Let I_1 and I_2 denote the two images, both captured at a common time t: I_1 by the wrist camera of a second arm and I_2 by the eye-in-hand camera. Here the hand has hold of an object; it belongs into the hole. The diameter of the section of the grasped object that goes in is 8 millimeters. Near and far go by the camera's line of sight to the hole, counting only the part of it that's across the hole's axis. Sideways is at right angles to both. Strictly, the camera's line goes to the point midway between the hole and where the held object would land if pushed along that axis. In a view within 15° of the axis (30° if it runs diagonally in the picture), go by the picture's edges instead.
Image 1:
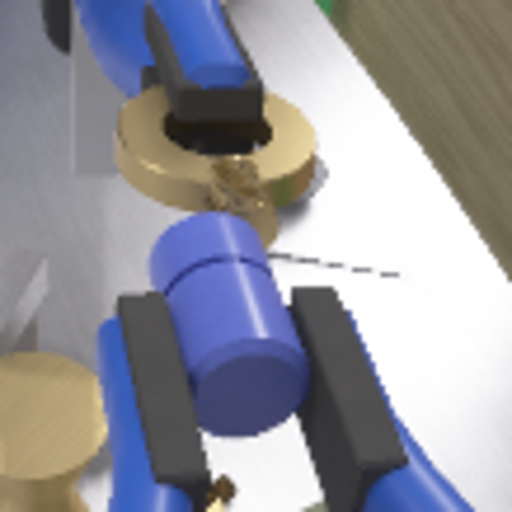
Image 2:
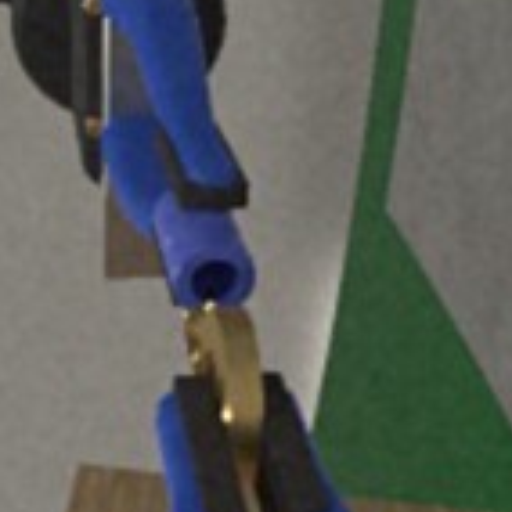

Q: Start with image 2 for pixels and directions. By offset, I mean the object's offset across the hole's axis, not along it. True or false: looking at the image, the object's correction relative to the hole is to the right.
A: True
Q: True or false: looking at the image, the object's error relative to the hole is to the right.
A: False
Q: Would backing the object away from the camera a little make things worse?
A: Yes
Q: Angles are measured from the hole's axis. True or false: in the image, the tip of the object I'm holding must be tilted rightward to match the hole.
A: False
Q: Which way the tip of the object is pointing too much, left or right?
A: It points too much to the right.
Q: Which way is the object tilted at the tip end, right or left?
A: Right
